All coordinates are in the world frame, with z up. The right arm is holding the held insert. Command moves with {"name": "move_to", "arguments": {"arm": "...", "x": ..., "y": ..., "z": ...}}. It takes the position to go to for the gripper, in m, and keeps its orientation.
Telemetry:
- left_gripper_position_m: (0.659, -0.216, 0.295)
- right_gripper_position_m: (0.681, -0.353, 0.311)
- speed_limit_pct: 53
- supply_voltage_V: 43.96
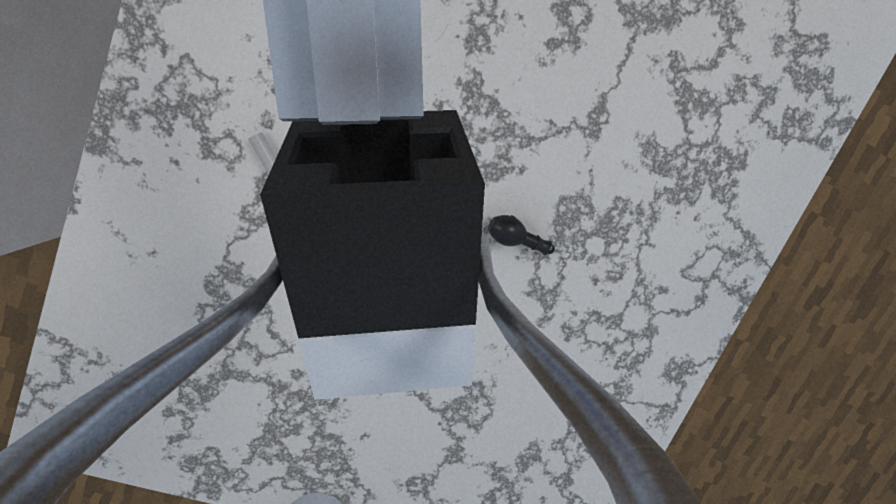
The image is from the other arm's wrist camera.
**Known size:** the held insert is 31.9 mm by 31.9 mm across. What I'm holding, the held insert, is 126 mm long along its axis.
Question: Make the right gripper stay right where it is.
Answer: {"name": "move_to", "arguments": {"arm": "right", "x": 0.681, "y": -0.353, "z": 0.311}}
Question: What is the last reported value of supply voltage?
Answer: 43.96 V
